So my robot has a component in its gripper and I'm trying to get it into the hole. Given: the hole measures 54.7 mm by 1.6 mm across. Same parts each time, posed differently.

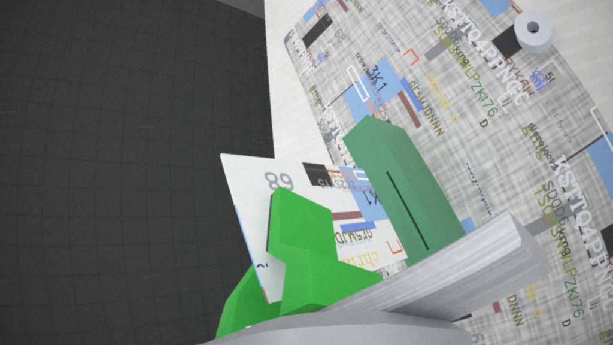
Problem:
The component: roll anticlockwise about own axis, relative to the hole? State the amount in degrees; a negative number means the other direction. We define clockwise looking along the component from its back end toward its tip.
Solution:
0.0

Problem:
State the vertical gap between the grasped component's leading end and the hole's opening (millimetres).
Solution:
27.0

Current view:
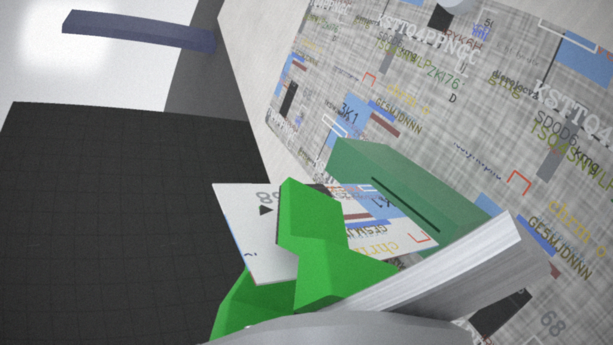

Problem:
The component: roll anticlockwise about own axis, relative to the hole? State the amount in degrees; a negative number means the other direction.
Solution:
0.4

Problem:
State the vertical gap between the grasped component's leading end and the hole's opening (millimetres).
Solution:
12.7

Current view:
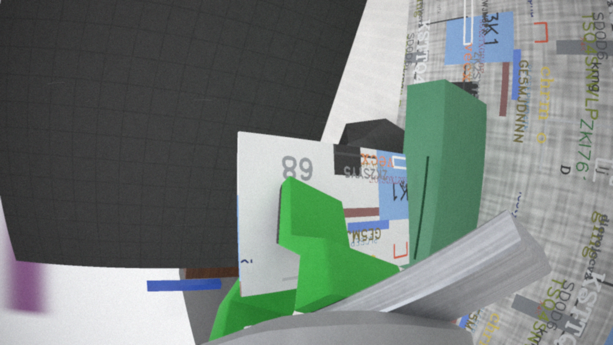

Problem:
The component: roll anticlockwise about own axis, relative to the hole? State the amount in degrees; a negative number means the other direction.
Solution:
10.9

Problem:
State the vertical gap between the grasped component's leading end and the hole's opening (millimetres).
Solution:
12.2
